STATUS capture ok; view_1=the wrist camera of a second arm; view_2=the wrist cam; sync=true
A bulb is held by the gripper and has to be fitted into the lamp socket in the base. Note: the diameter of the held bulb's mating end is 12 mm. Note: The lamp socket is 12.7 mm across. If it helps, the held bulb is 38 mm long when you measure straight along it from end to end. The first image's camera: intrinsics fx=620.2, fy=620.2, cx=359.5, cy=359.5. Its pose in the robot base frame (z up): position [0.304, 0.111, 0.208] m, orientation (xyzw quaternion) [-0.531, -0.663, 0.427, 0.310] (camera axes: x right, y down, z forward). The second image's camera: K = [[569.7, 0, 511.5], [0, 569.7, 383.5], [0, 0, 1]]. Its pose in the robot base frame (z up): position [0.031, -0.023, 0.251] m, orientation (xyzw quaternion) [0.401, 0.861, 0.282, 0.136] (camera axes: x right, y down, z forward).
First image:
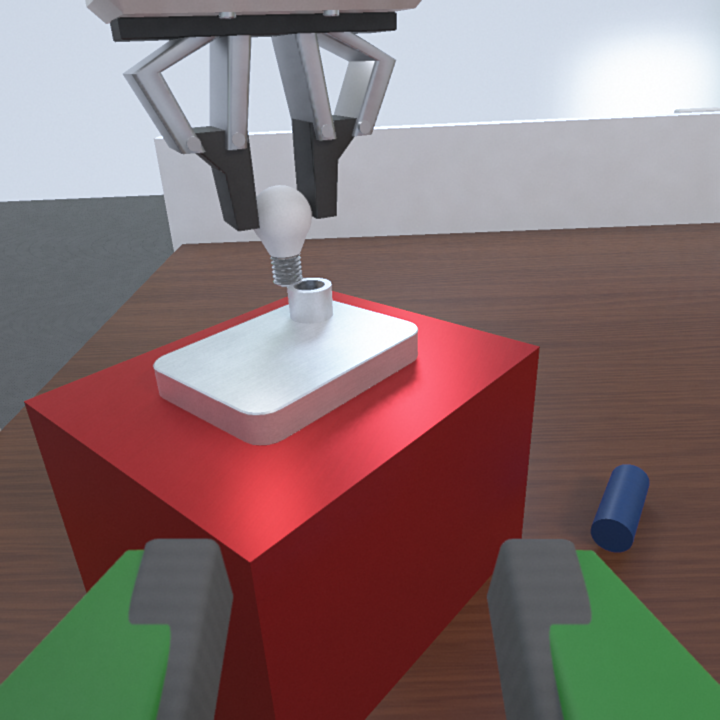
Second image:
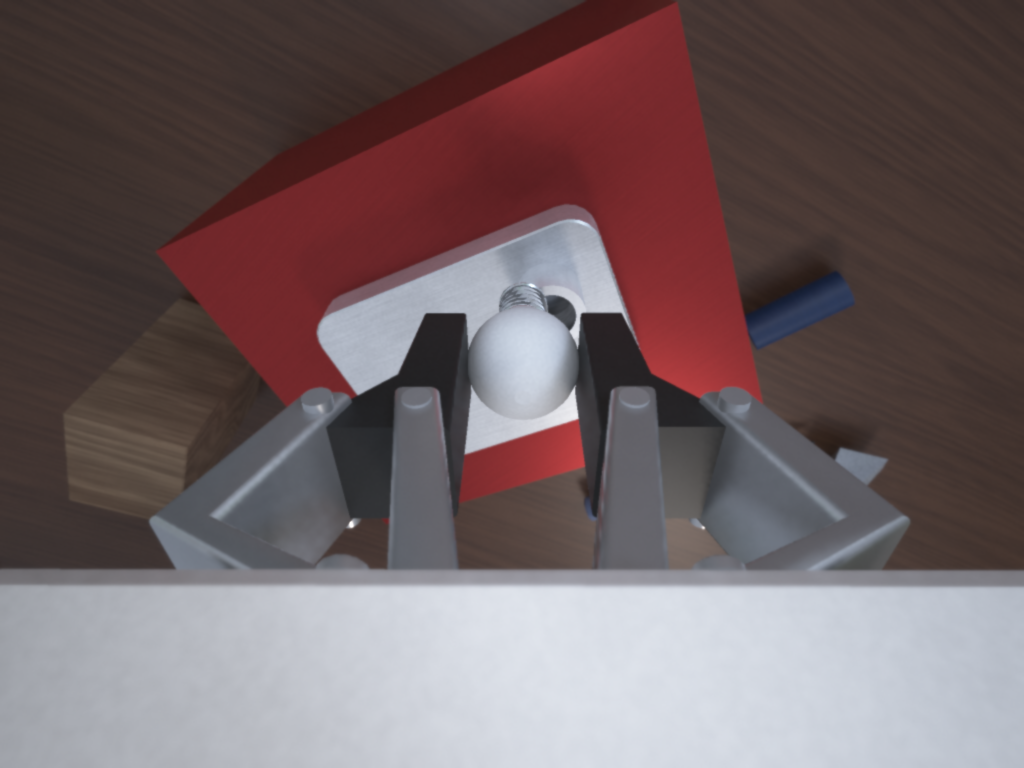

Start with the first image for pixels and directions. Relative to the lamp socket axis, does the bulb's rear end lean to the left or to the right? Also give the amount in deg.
0°
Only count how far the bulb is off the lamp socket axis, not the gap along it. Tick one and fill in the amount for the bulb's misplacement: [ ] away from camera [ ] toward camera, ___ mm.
Away from camera, 2.1 mm
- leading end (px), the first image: (288, 281)
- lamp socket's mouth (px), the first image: (309, 285)
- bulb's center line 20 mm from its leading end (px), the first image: (282, 232)
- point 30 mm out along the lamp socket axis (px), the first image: (302, 210)
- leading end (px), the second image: (523, 303)
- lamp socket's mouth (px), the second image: (551, 317)
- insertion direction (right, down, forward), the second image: [0.01, -0.59, 0.80]
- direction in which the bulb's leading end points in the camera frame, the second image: [0.02, -0.59, 0.80]
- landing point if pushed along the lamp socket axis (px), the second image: (523, 300)
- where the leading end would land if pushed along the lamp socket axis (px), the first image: (288, 284)
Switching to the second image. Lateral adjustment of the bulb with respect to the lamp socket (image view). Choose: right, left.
Right
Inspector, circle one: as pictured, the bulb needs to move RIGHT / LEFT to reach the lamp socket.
Right
